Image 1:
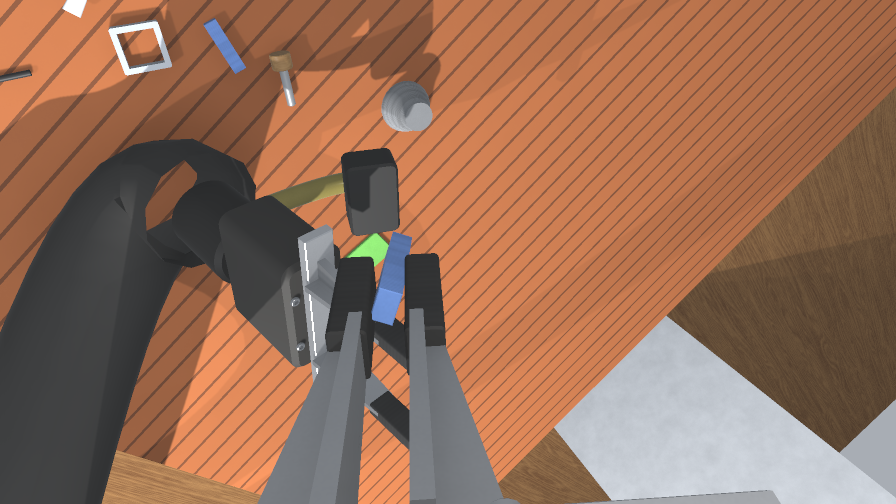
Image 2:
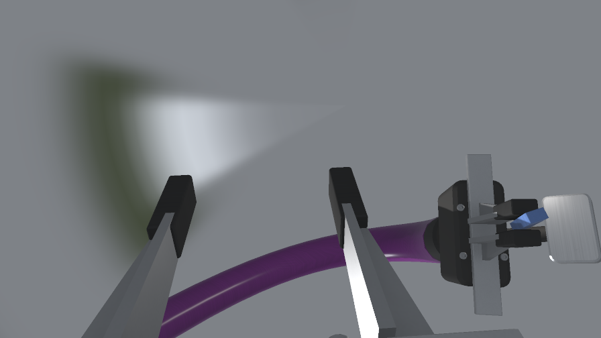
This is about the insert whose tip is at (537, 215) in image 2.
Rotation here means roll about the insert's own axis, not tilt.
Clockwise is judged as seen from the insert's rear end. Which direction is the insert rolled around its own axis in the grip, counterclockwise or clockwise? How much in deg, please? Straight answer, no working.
clockwise, 20 degrees

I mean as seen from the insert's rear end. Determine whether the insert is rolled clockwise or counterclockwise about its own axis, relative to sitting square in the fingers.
clockwise
